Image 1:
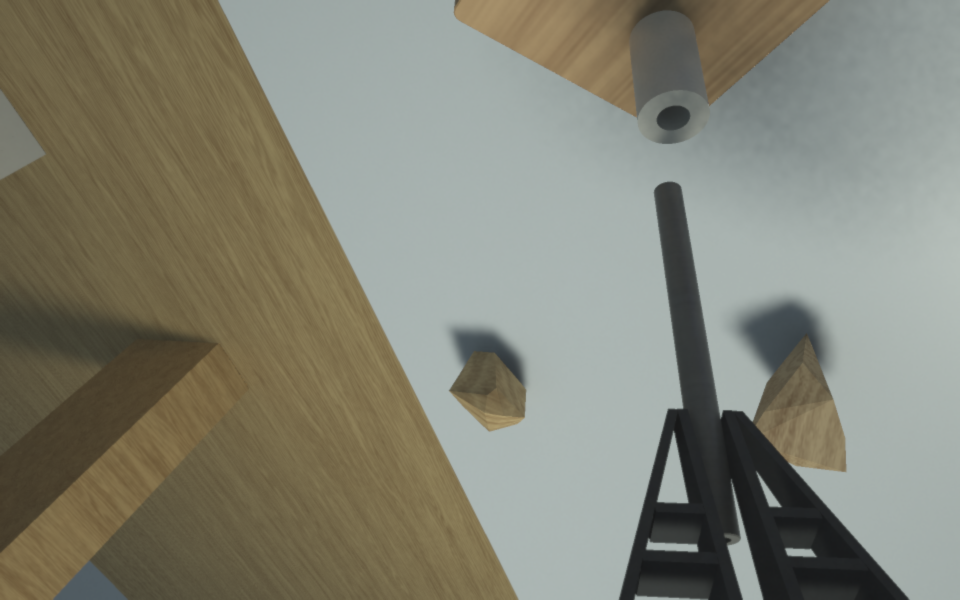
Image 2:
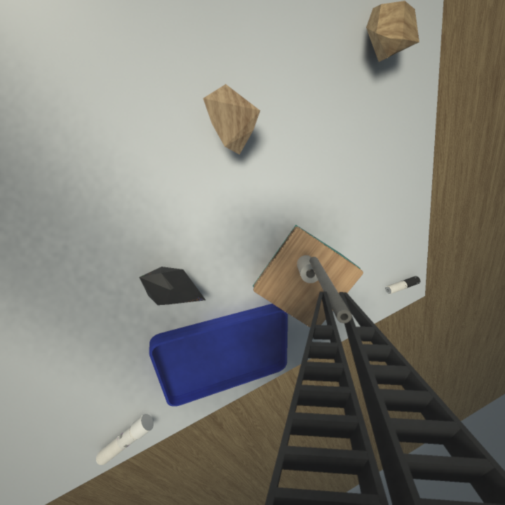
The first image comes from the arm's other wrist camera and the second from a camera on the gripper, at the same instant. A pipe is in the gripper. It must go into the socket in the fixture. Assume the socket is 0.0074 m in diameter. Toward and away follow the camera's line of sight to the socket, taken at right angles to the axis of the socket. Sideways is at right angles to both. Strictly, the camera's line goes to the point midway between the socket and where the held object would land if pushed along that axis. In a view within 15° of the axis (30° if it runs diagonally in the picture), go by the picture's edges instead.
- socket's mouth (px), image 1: (673,118)
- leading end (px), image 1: (667,191)
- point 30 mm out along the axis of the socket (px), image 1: (688,220)
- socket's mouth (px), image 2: (310,273)
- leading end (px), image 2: (313,260)
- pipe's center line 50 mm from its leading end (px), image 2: (328,288)
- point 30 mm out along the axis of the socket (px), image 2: (317,287)
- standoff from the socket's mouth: 10.0 mm
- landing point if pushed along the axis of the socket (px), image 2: (311,257)
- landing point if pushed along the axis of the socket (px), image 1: (663,160)

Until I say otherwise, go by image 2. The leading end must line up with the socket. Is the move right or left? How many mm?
left, 6.8 mm

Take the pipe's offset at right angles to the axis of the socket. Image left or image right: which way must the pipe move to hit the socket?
Image left

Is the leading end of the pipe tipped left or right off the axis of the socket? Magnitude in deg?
right, 1 degree

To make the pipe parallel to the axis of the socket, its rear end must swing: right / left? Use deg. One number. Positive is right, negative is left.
1

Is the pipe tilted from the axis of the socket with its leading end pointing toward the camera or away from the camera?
toward

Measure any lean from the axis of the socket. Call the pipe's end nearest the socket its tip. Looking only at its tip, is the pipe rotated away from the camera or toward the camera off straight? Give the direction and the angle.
Toward the camera, 2°

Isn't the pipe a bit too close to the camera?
Yes

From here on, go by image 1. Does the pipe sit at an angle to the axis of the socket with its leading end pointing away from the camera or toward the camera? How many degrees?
away, 2 degrees

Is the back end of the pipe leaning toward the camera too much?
Yes
